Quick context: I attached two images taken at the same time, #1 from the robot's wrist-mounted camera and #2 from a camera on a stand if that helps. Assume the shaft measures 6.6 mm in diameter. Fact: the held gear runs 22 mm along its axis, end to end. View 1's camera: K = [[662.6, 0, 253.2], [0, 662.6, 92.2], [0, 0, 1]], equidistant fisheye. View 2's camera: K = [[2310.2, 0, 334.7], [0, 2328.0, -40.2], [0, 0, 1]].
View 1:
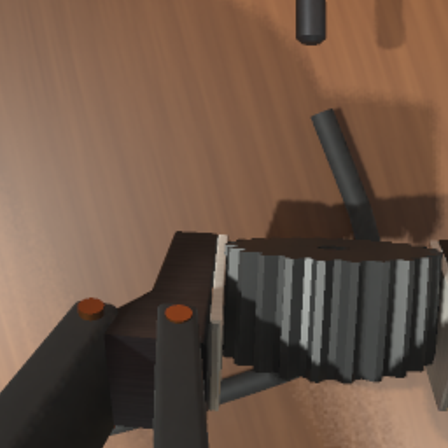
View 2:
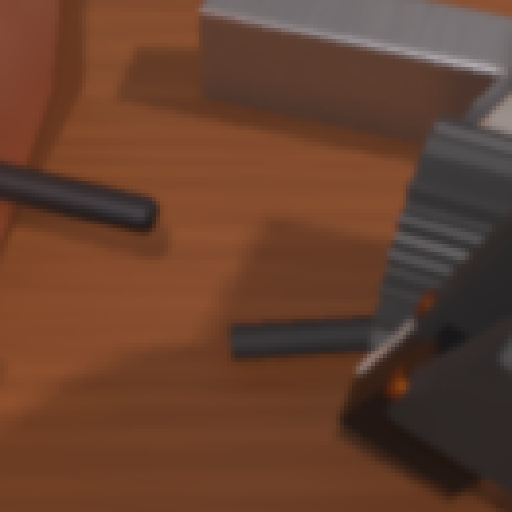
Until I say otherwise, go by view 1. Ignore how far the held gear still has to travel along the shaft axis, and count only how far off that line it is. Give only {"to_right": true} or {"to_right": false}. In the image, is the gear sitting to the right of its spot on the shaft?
{"to_right": true}
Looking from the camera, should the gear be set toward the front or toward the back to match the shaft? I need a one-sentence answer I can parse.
It should be set toward the back.
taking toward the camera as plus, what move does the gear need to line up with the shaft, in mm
-2.4 mm
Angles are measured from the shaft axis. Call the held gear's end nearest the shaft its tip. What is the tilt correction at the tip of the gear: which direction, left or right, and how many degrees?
Left, 2°
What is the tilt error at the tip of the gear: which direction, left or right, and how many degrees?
Right, 2°
